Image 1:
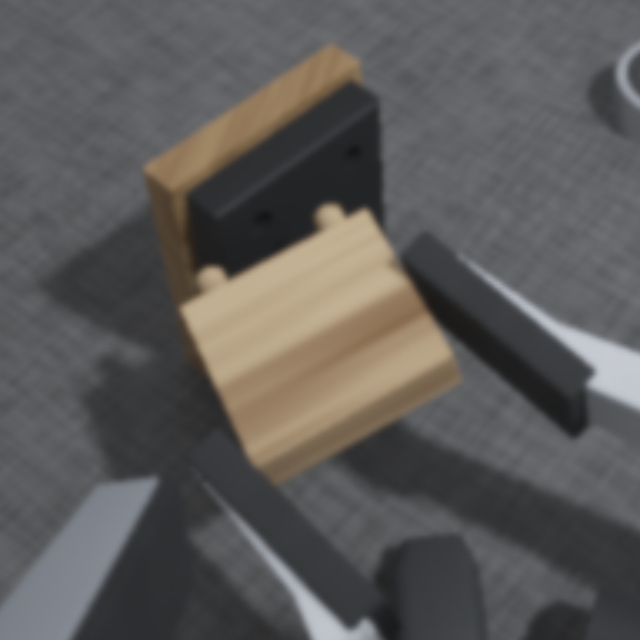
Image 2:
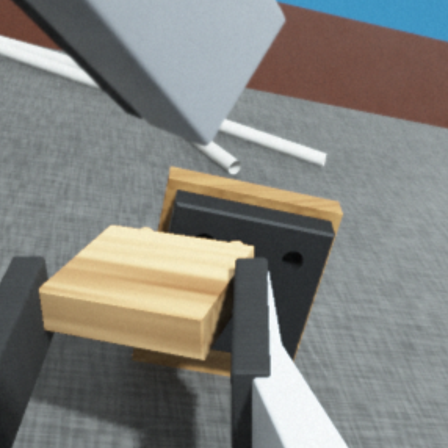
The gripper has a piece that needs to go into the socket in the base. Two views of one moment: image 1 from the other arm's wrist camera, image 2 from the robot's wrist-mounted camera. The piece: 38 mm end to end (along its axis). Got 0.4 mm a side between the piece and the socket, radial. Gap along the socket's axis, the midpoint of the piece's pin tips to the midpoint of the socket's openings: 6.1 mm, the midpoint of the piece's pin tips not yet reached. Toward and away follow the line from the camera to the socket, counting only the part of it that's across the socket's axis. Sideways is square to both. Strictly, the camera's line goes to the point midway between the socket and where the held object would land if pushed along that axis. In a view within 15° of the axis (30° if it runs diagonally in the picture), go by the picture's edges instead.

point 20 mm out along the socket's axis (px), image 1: (387, 250)
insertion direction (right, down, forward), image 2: [-0.06, -0.51, 0.86]
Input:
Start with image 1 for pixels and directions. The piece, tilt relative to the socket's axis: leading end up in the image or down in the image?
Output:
up
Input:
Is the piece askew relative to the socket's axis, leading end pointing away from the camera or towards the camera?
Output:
away
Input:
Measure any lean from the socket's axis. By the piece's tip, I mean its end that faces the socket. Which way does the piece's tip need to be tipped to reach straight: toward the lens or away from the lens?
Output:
Toward the lens, by 7.0°.
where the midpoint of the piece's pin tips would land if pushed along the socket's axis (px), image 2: (192, 230)
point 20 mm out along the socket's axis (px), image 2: (253, 295)
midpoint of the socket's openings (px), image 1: (306, 190)
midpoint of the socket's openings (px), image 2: (248, 252)
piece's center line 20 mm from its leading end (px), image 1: (314, 333)
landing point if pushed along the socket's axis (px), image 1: (243, 224)
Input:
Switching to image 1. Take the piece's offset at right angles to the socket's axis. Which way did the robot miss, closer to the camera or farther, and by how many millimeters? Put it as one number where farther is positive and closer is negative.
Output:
-9.3 mm
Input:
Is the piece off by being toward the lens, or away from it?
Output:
Toward the lens, 9.3 mm.
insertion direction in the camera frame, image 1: [-0.75, -0.49, 0.45]
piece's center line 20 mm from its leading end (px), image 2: (157, 282)
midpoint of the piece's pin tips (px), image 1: (267, 243)
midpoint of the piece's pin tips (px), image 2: (192, 242)
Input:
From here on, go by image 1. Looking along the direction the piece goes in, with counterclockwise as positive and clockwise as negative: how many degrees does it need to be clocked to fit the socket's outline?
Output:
-13.3°
